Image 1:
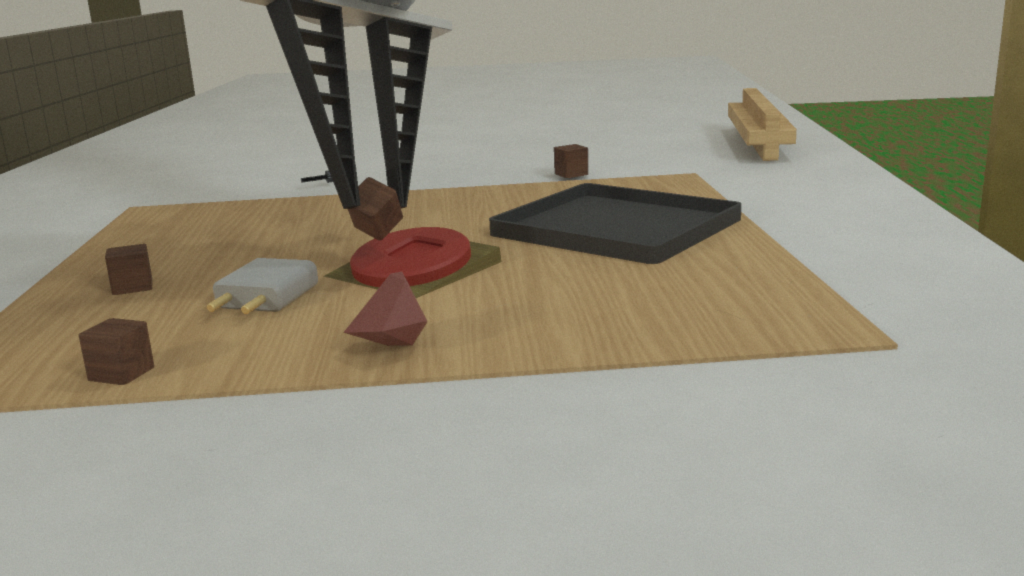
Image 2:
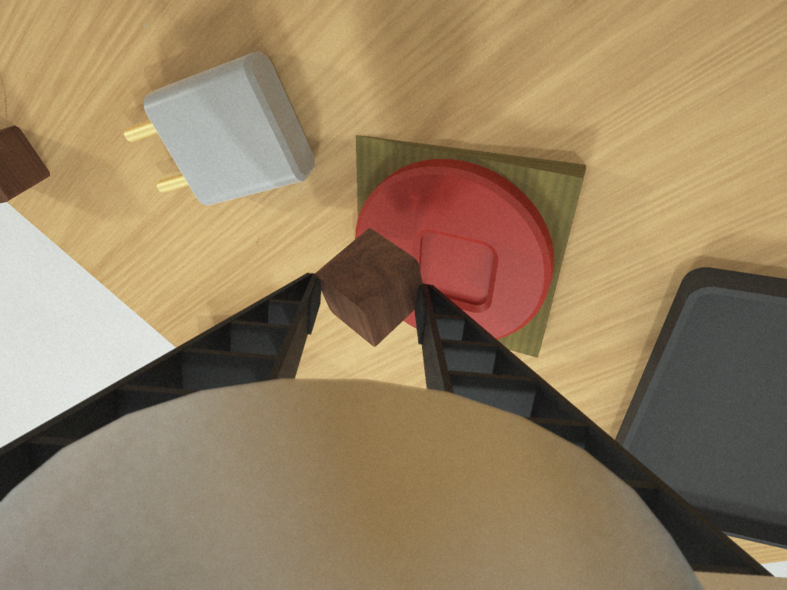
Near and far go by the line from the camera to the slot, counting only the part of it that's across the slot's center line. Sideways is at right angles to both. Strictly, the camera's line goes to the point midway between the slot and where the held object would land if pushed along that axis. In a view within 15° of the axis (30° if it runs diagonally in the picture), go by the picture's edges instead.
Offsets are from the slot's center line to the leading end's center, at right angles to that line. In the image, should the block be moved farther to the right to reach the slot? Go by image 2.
Yes
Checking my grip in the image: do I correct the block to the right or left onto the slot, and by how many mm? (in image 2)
Right, 15.7 mm
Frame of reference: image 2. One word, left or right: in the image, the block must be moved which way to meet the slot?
right
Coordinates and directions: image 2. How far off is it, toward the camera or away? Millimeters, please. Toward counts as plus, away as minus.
+5.9 mm
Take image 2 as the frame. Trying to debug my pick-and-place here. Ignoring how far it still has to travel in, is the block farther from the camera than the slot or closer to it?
Closer
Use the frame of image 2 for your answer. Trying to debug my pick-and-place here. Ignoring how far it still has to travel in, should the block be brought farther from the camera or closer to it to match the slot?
Farther
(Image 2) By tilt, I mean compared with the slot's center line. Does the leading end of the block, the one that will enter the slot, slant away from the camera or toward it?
toward
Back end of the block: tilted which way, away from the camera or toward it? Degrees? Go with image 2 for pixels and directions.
Away from the camera, 27°
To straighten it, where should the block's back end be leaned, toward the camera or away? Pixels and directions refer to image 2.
It should be leaned toward the camera.
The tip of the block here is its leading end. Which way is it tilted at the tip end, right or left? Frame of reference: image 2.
right
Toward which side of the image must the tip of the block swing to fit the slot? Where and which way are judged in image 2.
Left
